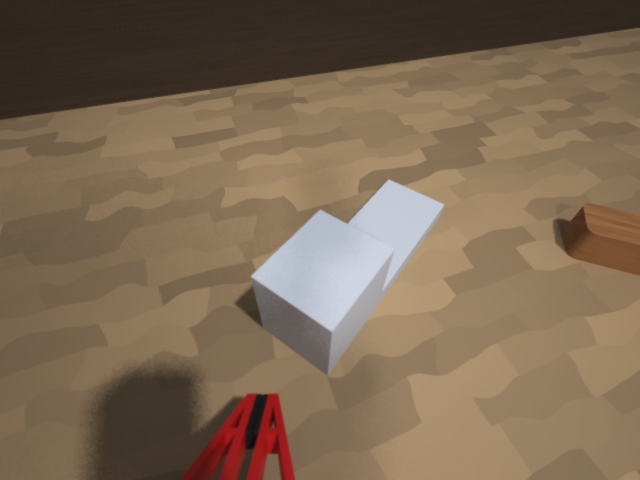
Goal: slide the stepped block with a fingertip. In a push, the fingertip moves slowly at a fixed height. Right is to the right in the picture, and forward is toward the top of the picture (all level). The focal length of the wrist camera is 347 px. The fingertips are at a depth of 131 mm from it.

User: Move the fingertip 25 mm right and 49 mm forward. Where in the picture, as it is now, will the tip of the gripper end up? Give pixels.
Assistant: (327, 289)

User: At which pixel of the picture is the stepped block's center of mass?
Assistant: (345, 271)

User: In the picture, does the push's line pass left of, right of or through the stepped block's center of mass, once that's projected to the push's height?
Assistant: Through it

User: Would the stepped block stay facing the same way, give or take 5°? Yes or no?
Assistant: Yes

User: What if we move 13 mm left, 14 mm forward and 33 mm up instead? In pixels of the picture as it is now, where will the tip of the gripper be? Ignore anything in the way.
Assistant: (216, 326)
